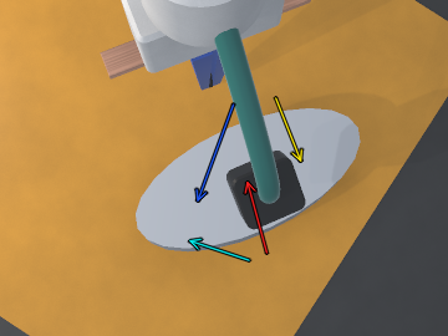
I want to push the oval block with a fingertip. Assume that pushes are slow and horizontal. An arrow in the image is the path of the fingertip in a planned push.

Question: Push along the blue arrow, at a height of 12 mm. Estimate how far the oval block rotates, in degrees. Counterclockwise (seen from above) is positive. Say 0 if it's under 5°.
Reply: 26
